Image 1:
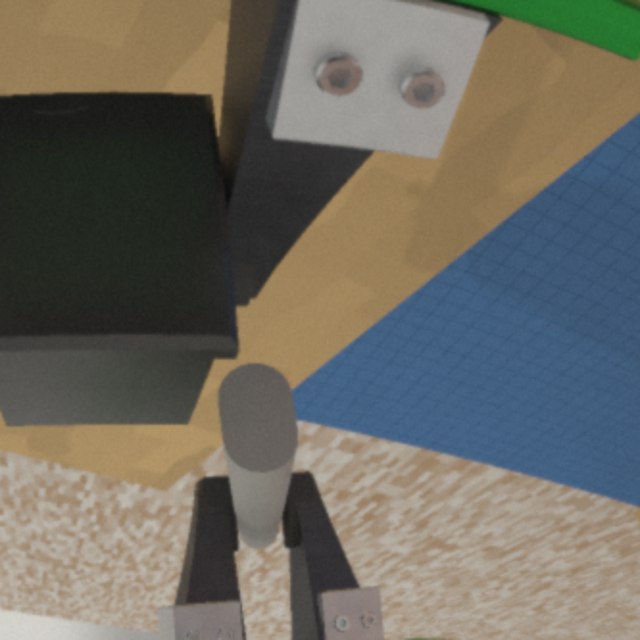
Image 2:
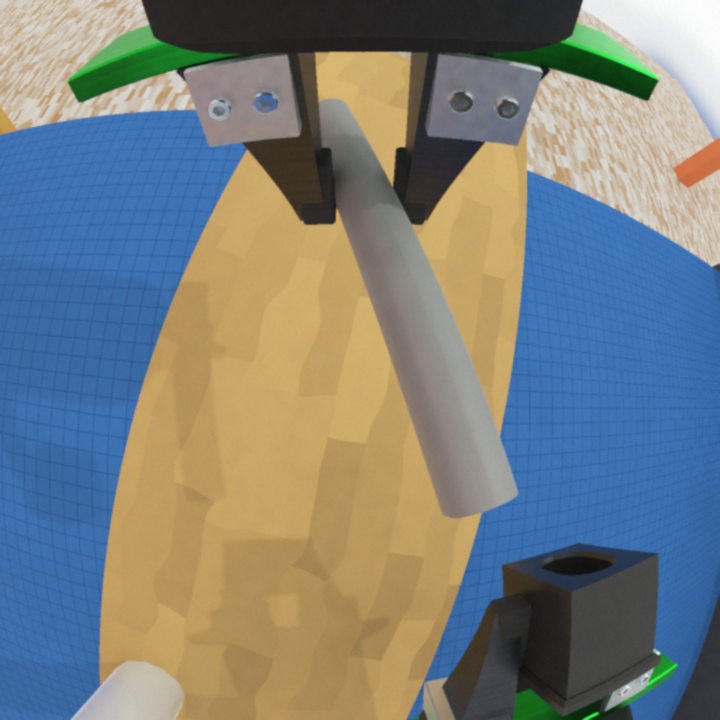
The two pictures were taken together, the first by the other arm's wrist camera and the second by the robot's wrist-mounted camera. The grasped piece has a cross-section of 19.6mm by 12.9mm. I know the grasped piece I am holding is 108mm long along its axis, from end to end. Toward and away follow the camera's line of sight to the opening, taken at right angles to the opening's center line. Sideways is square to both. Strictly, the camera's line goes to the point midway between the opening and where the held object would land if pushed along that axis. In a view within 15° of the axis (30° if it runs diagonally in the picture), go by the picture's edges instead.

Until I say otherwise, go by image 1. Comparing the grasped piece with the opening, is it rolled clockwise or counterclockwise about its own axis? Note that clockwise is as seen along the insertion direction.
clockwise

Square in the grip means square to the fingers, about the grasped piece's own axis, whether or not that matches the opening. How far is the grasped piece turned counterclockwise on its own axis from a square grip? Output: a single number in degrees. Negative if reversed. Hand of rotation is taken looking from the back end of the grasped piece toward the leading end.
0

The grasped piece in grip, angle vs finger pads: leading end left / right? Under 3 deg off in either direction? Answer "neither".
left

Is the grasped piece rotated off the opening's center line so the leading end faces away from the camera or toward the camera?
toward
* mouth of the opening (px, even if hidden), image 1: (96, 320)
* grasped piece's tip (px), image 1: (257, 416)
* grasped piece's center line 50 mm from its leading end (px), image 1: (257, 479)
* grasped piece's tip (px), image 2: (478, 504)
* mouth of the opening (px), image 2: (575, 562)
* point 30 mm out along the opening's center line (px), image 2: (564, 438)
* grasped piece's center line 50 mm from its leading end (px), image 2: (395, 273)
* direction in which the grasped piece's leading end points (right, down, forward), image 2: [0.29, 0.91, -0.31]
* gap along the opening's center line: 19.8 mm
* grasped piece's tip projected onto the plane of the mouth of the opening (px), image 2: (484, 601)
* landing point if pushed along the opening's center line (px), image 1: (287, 373)
